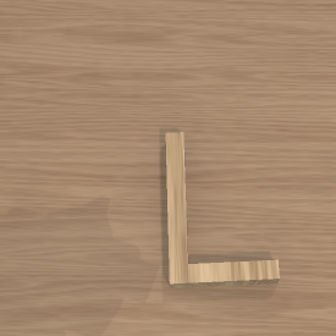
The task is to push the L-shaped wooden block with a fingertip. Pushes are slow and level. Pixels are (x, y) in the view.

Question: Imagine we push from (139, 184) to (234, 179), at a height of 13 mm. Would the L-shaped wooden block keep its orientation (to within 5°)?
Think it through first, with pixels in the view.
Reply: In the view, it goes mostly right.
The center of mass is at (197, 231).
The push's line passes above the center of mass.
Pushing right, above the center of mass, turns it clockwise.
Answer: No.
